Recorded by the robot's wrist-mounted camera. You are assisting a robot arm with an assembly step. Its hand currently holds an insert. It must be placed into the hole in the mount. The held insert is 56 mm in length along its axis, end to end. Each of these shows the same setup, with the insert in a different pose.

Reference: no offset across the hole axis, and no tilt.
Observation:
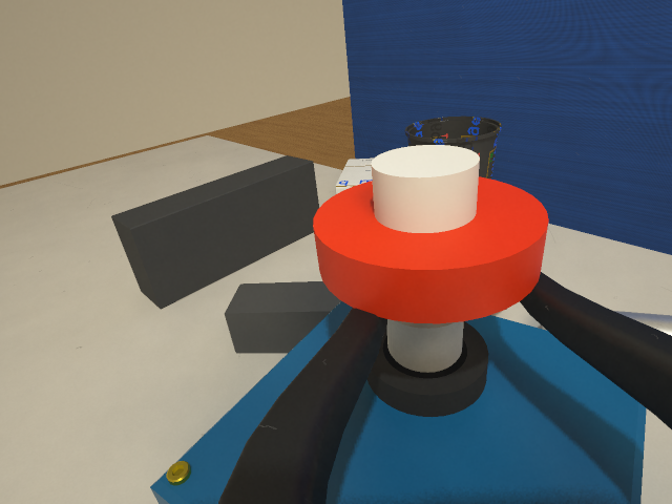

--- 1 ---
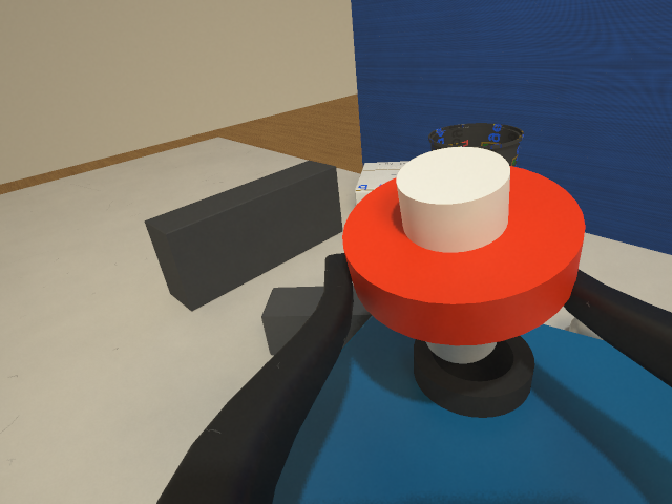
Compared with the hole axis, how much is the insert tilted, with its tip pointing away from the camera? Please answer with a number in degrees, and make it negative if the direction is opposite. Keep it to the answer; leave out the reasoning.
11.3

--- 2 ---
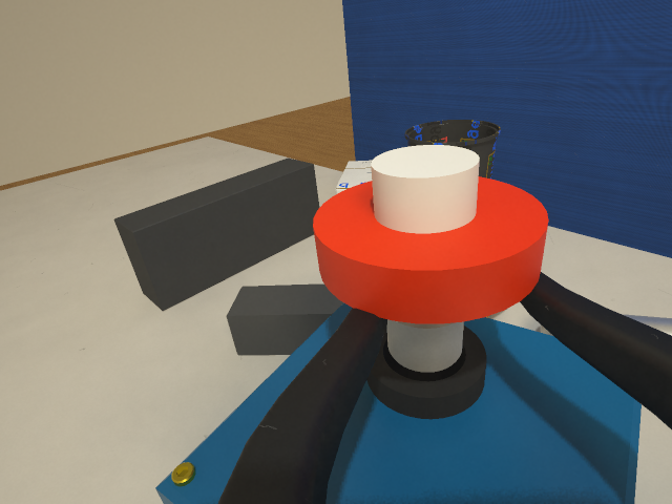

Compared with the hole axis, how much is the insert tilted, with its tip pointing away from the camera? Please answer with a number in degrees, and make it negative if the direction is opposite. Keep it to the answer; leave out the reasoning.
0.1

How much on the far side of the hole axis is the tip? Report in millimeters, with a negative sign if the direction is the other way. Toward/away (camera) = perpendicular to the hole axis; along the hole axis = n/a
-1

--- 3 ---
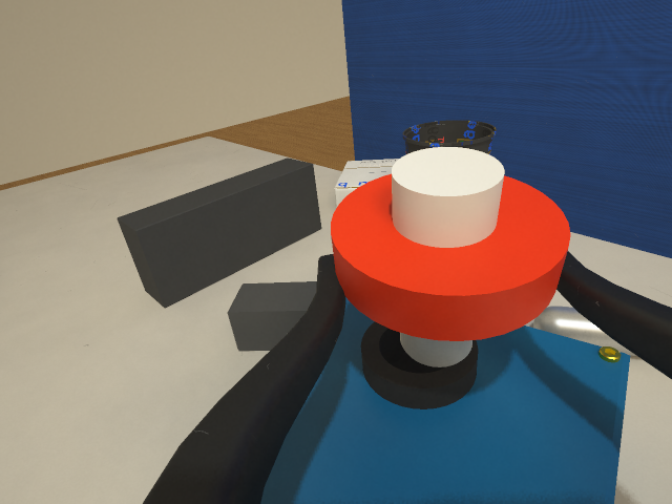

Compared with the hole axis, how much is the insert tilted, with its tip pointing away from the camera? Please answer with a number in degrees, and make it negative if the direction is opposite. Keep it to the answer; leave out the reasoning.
7.5

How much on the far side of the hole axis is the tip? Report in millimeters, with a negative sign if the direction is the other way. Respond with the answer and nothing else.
-1

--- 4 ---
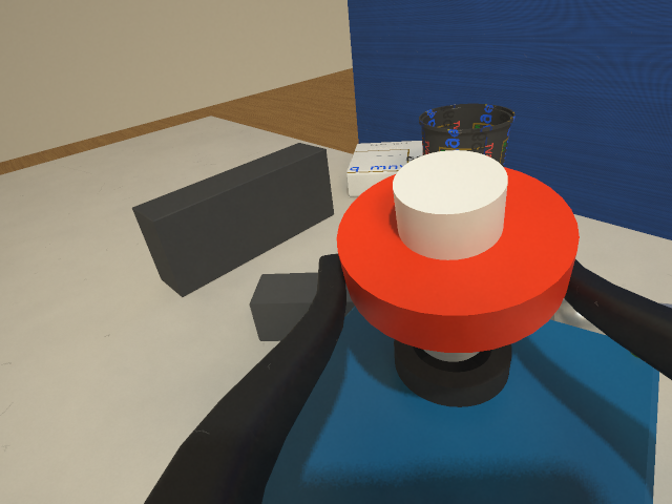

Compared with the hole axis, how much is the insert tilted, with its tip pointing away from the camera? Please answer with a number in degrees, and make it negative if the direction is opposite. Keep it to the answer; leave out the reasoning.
11.1

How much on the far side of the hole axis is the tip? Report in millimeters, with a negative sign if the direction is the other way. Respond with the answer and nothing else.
-1

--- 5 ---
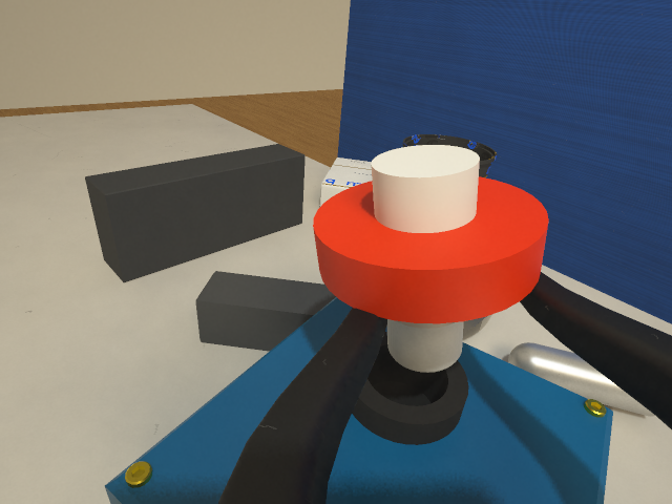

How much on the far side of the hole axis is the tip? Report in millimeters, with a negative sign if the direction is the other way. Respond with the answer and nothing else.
6

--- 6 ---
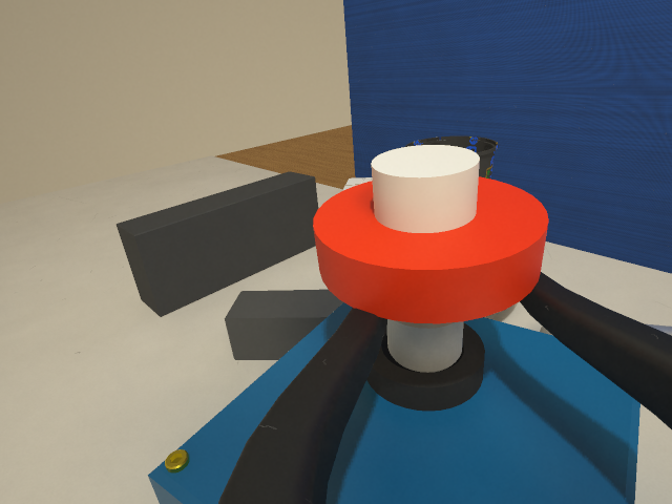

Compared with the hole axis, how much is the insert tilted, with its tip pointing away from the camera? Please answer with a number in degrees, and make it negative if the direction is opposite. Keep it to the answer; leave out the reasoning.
3.7

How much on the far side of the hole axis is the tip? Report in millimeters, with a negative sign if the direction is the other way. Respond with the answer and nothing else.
-2

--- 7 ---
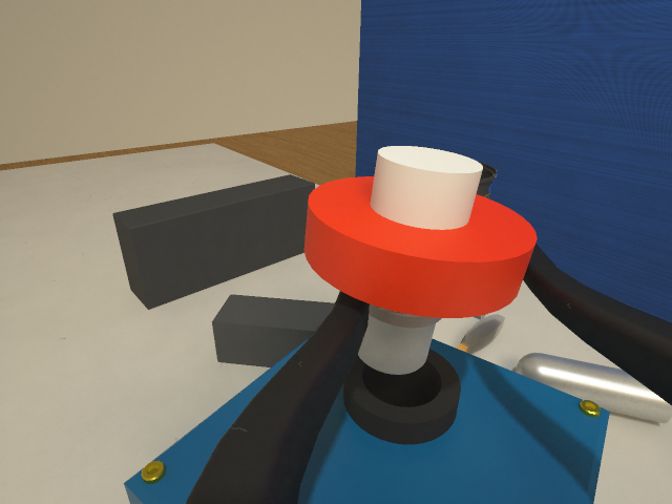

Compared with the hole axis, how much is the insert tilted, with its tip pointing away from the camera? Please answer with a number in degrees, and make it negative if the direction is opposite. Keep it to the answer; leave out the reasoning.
-1.0

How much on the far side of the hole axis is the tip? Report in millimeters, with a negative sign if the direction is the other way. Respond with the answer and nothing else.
-3
